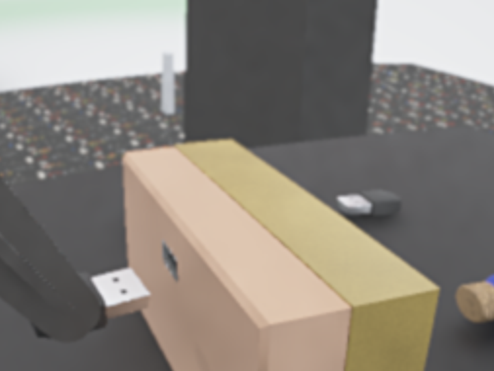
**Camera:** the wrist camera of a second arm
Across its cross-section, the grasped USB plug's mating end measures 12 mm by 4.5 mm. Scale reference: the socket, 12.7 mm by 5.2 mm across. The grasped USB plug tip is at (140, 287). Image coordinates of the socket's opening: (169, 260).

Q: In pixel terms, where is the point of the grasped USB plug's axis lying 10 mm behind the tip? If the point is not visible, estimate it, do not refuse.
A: (104, 296)

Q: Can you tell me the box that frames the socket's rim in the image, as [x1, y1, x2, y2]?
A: [163, 242, 177, 279]

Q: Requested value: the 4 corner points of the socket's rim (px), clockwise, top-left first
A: (163, 242), (176, 261), (177, 279), (163, 259)

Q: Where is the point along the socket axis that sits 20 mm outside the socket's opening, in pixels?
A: (95, 272)

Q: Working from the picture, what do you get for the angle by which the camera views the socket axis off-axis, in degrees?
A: 76 degrees

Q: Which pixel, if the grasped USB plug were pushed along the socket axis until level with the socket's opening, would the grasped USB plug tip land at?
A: (173, 281)

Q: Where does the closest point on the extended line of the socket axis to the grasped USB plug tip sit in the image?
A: (136, 265)

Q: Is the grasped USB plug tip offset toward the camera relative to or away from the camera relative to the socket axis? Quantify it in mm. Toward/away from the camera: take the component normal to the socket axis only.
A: 0 mm

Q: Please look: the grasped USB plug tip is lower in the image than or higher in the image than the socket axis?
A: lower

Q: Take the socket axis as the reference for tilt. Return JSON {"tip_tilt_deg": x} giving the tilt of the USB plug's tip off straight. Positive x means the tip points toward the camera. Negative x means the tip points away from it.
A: {"tip_tilt_deg": -8}

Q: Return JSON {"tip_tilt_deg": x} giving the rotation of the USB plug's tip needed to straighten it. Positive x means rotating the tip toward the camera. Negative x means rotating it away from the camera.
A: {"tip_tilt_deg": 8}

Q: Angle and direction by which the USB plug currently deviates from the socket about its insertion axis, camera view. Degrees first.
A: 11° clockwise

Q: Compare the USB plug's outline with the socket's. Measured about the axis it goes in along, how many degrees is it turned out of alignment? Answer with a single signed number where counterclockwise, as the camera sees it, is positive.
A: -11 degrees
